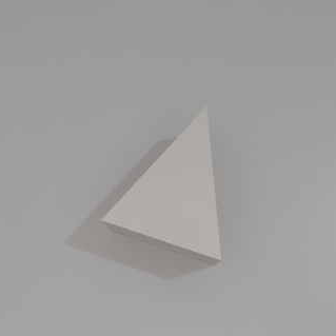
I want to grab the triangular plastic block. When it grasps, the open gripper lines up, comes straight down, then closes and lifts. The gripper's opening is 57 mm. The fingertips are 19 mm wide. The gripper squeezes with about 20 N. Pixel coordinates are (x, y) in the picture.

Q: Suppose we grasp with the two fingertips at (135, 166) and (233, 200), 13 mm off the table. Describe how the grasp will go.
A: It's held firmly, and lifts cleanly.
